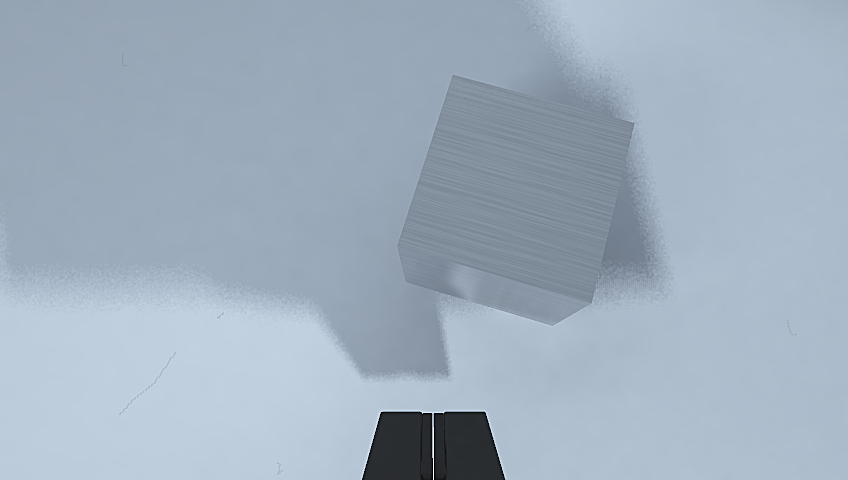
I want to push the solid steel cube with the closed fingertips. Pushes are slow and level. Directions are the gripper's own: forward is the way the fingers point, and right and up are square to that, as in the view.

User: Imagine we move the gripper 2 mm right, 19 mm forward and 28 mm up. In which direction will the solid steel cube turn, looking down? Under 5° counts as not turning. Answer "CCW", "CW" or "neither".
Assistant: CW

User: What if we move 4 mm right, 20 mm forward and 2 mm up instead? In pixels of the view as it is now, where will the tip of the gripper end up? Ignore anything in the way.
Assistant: (452, 370)
